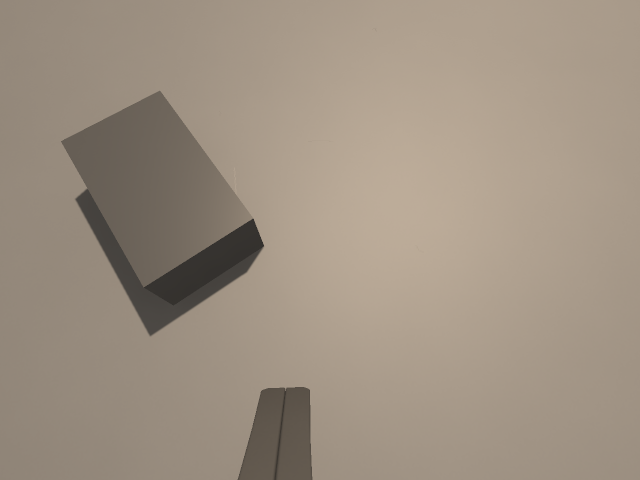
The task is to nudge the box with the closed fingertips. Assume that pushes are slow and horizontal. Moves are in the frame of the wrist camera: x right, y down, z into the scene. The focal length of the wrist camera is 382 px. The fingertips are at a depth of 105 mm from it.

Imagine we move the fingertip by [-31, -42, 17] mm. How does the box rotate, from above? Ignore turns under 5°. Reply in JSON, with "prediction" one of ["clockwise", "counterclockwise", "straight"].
{"prediction": "straight"}

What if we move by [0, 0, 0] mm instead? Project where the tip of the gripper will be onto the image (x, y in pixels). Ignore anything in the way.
[286, 393]

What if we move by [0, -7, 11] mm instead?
[289, 355]

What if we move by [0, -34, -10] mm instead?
[282, 273]
